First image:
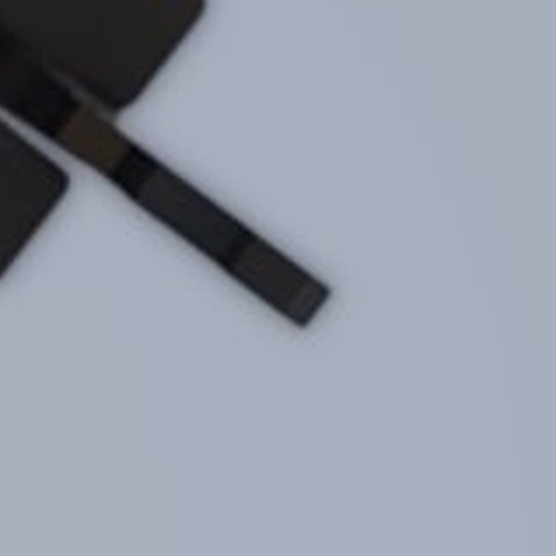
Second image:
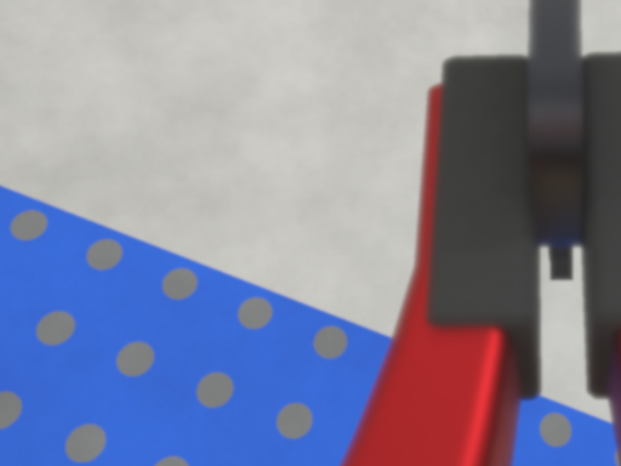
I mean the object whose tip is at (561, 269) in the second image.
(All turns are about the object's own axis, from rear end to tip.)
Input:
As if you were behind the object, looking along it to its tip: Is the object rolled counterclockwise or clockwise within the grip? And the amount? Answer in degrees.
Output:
Clockwise, 1°
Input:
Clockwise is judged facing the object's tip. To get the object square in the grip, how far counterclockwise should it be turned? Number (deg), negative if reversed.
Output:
-1
